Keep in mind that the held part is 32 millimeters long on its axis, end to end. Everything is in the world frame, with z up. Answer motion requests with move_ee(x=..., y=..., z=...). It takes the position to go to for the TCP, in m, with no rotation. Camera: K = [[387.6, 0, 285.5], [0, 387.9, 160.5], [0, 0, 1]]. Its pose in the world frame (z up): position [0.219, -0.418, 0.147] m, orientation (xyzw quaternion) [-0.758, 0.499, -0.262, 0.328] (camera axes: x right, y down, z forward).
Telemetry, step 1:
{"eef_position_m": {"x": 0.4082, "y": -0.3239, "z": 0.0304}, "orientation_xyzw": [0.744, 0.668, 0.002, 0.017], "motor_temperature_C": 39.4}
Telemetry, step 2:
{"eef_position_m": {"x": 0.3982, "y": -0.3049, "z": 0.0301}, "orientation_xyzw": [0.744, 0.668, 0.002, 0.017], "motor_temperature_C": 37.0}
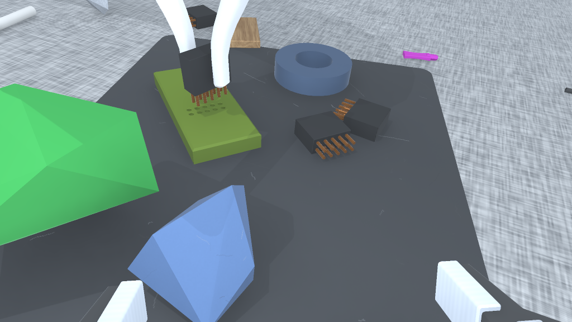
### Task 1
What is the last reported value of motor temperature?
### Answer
37.0 C
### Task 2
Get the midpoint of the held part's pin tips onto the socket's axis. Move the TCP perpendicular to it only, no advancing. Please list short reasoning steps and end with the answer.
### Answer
Now at {"x": 0.3982, "y": -0.3049, "z": 0.0301}
Move by {"x": -0.0021, "y": 0.0020, "z": 0.0000}
x: 0.3982 - 0.0021 = 0.3961
y: -0.3049 + 0.0020 = -0.3029
z: 0.0301 + 0.0000 = 0.0301
=> move_ee(x=0.3961, y=-0.3029, z=0.0301)
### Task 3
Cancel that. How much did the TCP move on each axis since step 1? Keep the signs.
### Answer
{"x": -0.0100, "y": 0.0190, "z": -0.0003}
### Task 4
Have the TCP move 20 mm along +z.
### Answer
move_ee(x=0.3982, y=-0.3049, z=0.0501)
